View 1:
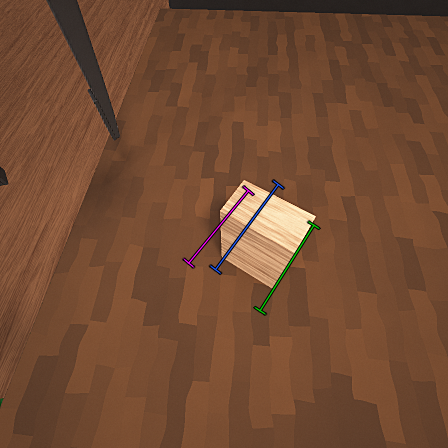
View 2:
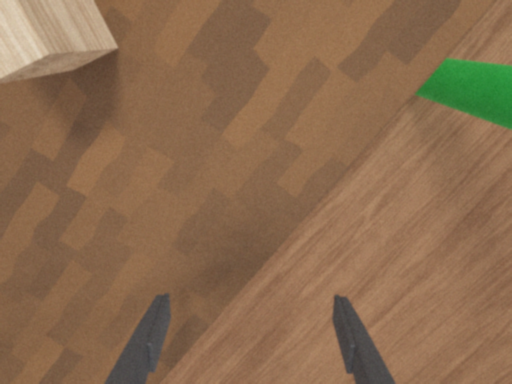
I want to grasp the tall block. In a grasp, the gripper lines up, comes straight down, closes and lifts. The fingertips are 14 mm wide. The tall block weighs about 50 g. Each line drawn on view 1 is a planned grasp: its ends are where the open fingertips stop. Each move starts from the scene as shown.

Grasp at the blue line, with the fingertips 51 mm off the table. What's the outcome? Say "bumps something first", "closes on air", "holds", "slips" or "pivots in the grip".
holds

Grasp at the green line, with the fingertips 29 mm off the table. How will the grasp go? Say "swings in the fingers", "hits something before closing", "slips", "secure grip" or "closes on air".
secure grip
